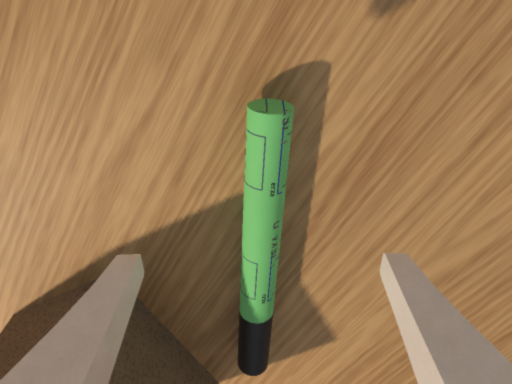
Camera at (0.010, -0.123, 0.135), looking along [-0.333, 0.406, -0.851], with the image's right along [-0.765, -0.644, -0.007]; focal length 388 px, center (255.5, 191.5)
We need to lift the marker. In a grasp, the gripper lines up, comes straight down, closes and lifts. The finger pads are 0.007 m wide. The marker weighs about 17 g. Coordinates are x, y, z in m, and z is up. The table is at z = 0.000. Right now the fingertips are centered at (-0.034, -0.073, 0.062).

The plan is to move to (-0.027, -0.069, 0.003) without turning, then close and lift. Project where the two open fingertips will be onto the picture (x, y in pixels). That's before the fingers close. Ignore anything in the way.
(162, 152) and (320, 151)

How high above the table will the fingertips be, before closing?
0.003 m

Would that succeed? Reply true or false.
true

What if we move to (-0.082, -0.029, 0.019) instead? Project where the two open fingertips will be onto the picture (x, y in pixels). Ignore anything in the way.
(210, 308) and (349, 308)

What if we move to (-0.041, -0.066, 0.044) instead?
(166, 248) and (364, 247)
